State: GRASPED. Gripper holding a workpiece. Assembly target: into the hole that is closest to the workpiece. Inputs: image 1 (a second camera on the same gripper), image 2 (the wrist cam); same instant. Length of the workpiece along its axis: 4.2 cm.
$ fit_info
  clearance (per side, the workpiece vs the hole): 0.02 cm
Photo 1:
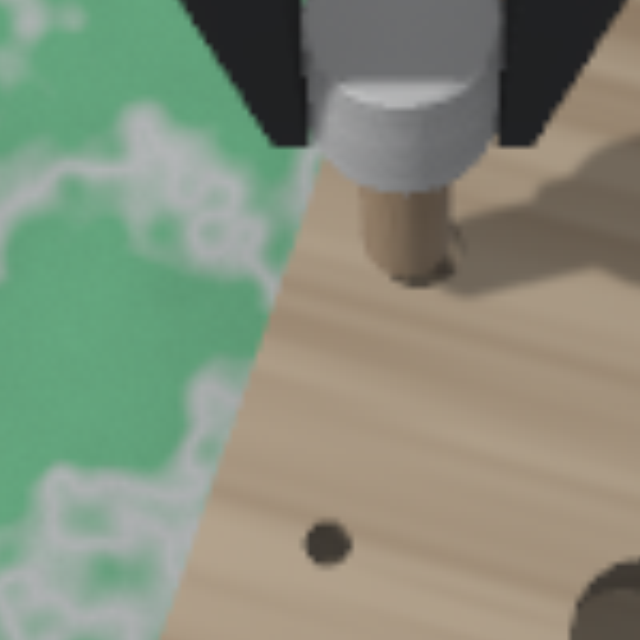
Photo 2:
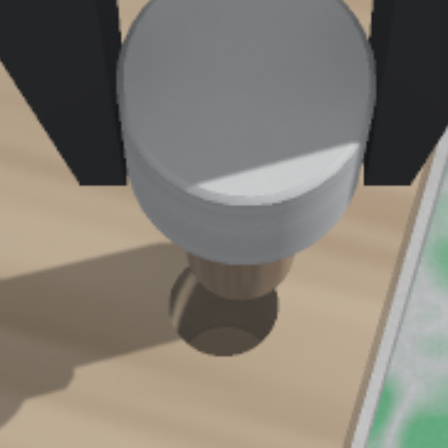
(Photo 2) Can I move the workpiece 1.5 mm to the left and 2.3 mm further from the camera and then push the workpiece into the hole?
No. That move goes the wrong way. Tilt the workpiece's tail end 6 deg further from the camera, pivoting on its tip. Shift the workpiece 1.5 mm to the left and 2.3 mm nearer to the camera. Then guide it straight in.
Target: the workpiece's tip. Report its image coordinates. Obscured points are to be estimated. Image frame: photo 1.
(406, 242)
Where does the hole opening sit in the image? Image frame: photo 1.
(419, 247)
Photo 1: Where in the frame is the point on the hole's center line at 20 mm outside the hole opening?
(421, 176)
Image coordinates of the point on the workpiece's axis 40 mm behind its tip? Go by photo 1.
(402, 33)
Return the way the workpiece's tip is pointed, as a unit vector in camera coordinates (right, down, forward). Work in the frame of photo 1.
[0.01, 0.44, 0.90]
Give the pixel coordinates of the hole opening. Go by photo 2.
(223, 304)
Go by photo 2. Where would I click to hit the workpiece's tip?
(240, 251)
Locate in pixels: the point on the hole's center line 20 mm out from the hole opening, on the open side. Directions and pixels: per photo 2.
(221, 220)
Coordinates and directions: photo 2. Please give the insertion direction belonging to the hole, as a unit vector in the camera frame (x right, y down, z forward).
[0.00, 0.33, 0.95]
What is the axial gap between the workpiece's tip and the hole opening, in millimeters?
7.3 mm
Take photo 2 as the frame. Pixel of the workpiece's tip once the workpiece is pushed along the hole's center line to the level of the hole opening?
(240, 280)
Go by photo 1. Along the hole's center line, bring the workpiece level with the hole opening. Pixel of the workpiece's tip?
(406, 266)
